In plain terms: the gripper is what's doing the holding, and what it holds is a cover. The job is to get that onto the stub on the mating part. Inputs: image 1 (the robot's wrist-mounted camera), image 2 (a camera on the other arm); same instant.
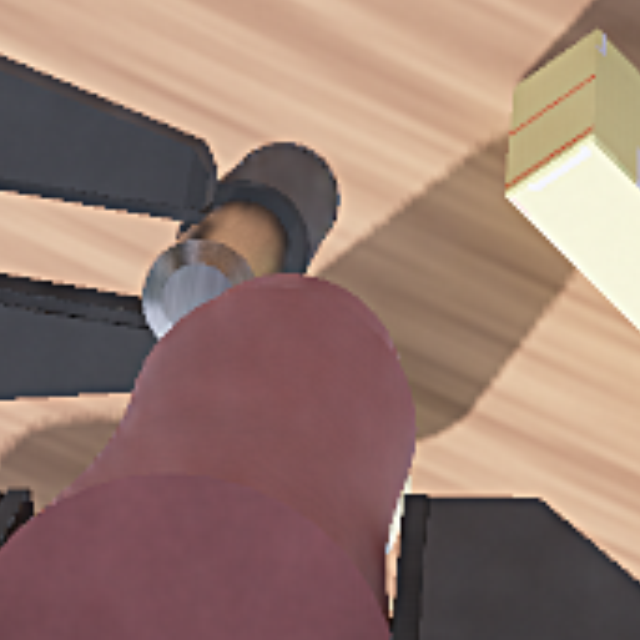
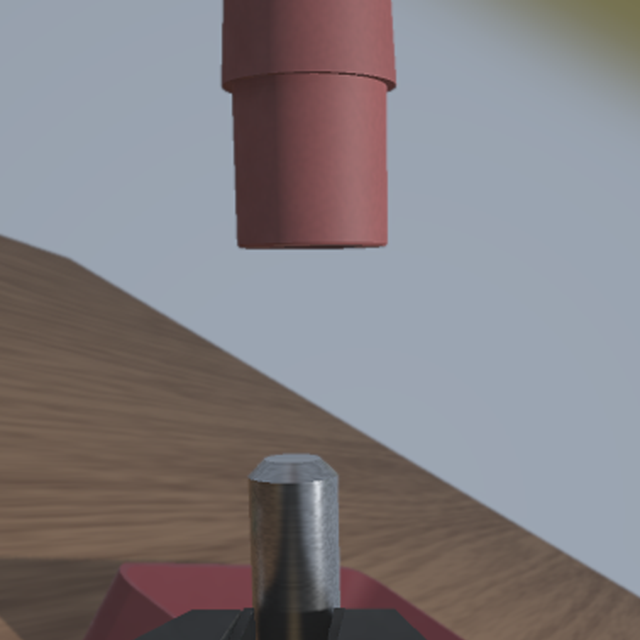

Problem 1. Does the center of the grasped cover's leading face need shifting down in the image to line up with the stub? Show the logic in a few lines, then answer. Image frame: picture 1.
Leading end at (287, 387), stub at (198, 300)
Gap along the axis ≈ 23.8 mm
Pushed straight on, it lands at (307, 343)
Its miss has a component of 42.0 px down in the image
Scale that way ≈ 11.39 px/mm
Offset = 42.0 / 11.39 = 3.7 mm
So: no
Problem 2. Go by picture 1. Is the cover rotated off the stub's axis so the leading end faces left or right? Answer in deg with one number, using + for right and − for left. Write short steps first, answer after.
Leading end at (287, 387)
50 mm back along its center line: (235, 527)
If it were straight, that would be at (226, 526)
The difference has a component of 9.1 px right
At about 17.15 px/mm, that's 9.1 / 17.15 = 0.5 mm
Its rear end leans asin(0.5 / 50) = 1° that way, so its leading end points left
So: -1
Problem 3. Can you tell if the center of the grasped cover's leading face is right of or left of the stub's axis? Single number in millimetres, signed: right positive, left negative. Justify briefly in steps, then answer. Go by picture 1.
Leading end at (287, 387), stub at (198, 300)
Gap along the axis ≈ 23.8 mm
Pushed straight on, it lands at (307, 343)
Its miss has a component of 108.7 px right
Scale that way ≈ 11.45 px/mm
Offset = 108.7 / 11.45 = 9.5 mm
So: 9.5
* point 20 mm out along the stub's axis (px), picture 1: (171, 332)
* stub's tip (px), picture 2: (292, 458)
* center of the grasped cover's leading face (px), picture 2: (312, 247)
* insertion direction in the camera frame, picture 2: [0.01, 0.98, 0.20]
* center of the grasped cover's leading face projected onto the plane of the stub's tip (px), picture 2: (317, 445)
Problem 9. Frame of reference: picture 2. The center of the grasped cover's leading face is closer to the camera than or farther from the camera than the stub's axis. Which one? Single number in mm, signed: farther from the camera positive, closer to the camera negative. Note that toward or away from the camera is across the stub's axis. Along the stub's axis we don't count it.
9.7
